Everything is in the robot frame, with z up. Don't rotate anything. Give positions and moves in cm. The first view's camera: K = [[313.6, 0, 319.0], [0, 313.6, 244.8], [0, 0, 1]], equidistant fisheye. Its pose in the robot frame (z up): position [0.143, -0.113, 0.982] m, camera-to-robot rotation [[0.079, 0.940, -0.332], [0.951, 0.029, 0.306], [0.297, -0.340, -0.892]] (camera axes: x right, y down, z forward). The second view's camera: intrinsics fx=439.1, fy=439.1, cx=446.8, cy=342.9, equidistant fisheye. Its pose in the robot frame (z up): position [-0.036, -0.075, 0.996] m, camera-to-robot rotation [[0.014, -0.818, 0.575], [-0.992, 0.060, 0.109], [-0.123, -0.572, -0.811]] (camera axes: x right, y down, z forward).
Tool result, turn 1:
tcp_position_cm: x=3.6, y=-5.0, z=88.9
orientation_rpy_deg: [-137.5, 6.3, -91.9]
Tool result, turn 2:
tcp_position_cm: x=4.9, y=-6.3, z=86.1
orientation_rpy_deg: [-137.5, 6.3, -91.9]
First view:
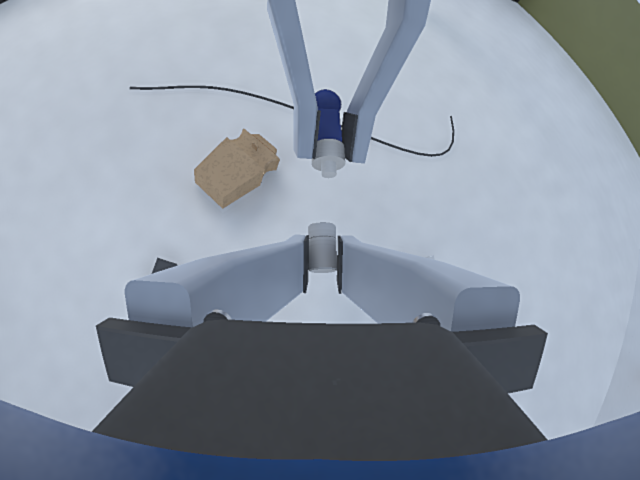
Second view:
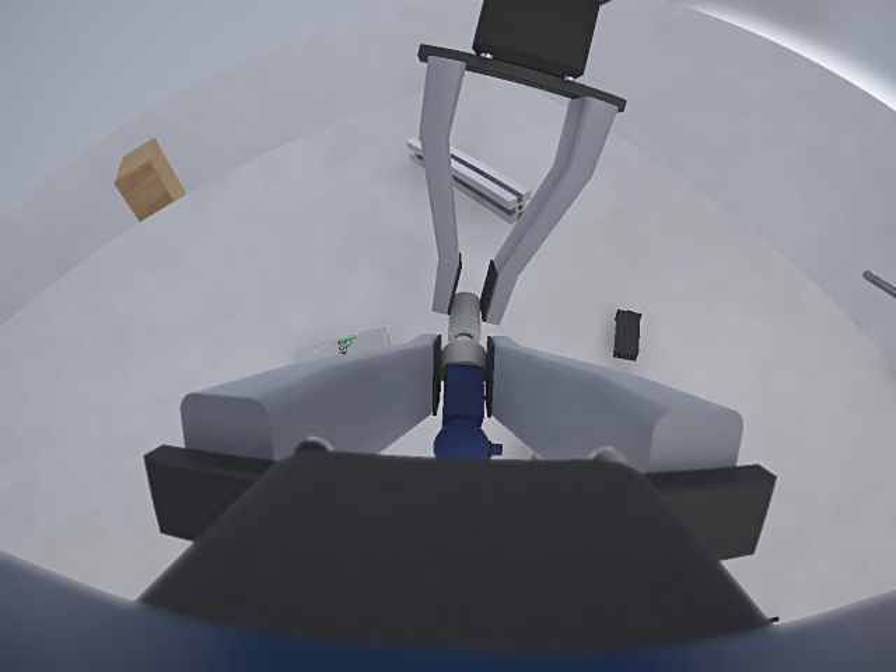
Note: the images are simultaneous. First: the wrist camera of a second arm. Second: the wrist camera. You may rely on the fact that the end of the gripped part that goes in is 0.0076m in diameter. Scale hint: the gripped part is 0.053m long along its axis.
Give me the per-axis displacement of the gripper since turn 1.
x=1.3, y=-1.3, z=-2.8

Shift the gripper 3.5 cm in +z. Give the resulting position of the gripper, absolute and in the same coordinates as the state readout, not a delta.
x=4.9, y=-6.3, z=89.6

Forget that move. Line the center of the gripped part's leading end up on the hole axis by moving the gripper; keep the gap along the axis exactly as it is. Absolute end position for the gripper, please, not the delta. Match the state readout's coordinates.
x=4.7, y=-6.1, z=84.1

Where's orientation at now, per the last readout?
[-137.5, 6.3, -91.9]
